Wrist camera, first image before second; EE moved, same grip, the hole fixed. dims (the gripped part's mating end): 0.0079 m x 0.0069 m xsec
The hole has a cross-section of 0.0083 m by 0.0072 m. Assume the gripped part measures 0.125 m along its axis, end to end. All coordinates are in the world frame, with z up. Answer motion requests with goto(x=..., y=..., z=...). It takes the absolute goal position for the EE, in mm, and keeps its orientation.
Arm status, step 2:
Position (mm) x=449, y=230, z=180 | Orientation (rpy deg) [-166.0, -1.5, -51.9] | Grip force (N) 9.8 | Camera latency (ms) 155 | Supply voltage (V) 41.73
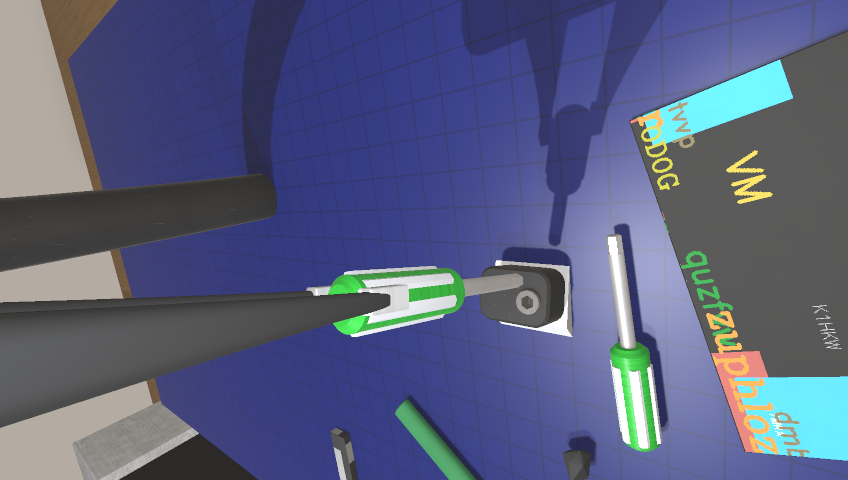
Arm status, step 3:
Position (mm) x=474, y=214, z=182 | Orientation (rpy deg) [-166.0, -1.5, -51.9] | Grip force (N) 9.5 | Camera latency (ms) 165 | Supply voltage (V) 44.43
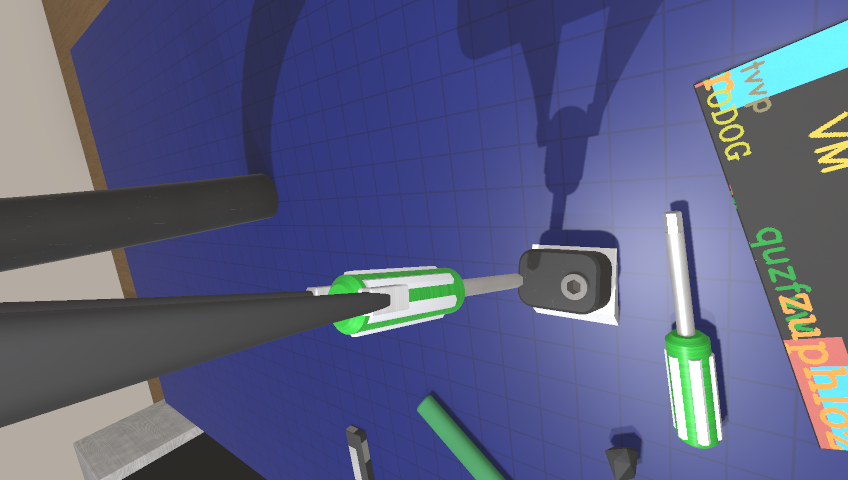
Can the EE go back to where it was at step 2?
goto(x=449, y=230, z=180)
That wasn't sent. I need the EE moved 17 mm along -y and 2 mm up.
goto(x=474, y=197, z=184)
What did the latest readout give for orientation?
[-166.0, -1.5, -51.9]
